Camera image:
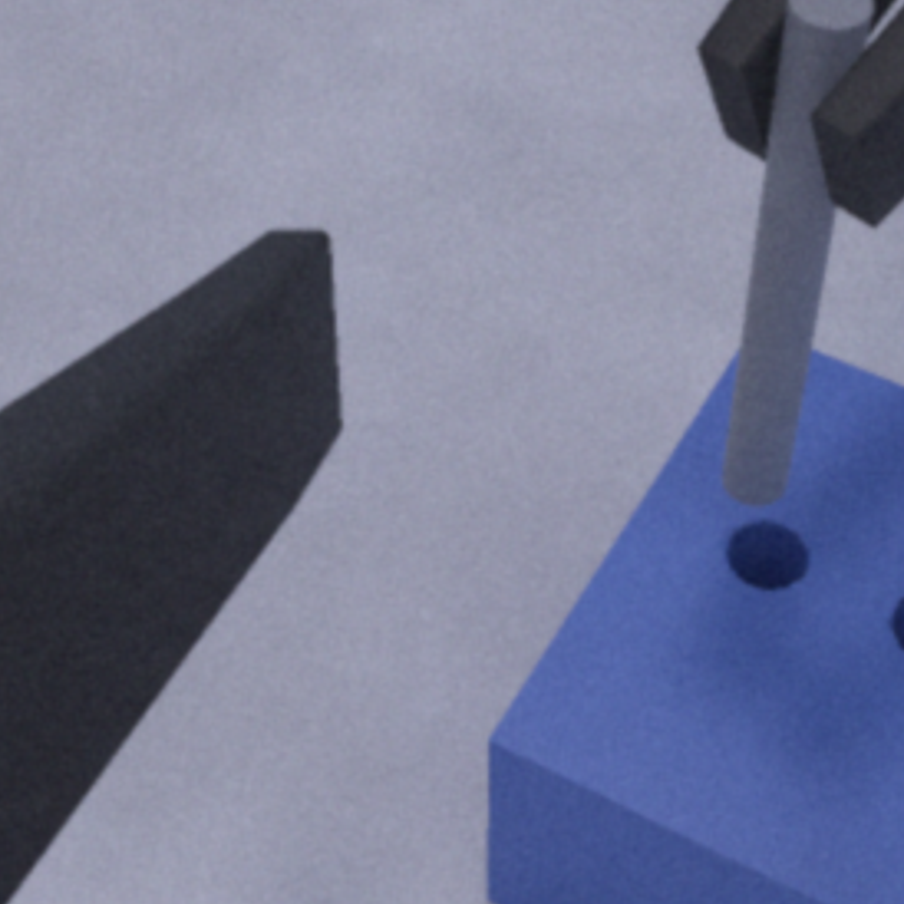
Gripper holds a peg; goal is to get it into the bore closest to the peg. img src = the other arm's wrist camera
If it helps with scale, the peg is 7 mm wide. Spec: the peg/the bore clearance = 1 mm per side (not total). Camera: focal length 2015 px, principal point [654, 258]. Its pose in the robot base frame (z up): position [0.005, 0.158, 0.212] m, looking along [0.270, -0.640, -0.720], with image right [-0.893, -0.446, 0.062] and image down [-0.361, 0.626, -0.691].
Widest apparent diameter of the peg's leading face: 66 px
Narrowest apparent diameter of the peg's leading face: 52 px
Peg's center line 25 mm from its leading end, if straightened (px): [780, 320]

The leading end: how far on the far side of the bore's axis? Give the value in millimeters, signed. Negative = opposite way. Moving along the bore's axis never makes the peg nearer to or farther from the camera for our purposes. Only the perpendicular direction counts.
2

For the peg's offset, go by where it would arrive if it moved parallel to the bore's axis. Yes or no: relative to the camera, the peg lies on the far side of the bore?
Yes

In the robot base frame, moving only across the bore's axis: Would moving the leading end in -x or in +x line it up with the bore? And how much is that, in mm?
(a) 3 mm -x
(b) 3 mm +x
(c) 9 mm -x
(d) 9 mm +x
a

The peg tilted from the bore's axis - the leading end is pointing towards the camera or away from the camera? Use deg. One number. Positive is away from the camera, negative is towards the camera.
0

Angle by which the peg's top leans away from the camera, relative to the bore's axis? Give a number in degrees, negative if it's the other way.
0

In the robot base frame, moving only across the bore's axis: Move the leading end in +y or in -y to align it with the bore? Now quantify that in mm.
1 mm +y
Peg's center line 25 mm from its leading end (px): [780, 320]

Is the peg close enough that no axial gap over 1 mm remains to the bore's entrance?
No
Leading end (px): [754, 479]

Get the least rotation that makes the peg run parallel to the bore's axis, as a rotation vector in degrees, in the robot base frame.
[0, 0, 0]
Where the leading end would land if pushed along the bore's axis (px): [745, 533]
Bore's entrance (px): [767, 554]
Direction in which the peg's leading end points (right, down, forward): [-0.06, 0.69, 0.72]
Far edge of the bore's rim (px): [772, 521]
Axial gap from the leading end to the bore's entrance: 10 mm
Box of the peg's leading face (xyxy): [721, 453, 787, 506]

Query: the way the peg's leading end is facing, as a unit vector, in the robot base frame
[0.00, 0.00, -1.00]
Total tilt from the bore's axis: 0°
